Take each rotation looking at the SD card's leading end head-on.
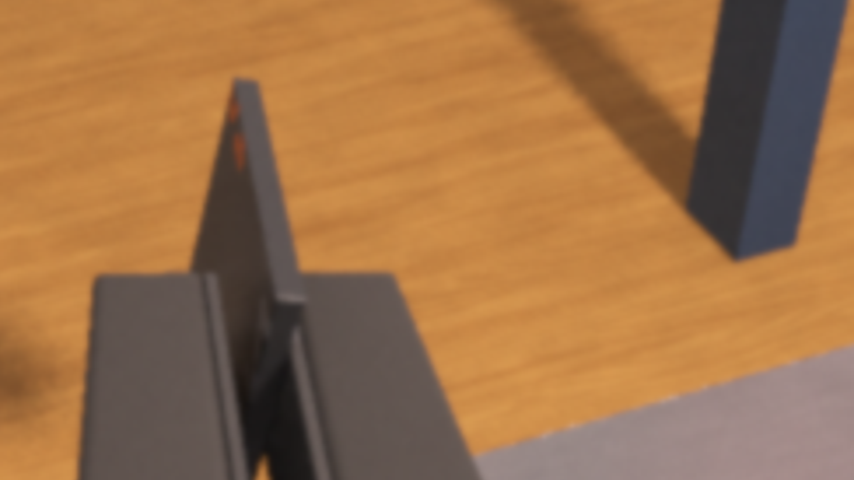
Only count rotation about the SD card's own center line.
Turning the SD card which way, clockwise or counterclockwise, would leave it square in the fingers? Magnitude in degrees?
9° clockwise
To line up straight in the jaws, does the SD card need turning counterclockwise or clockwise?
Clockwise
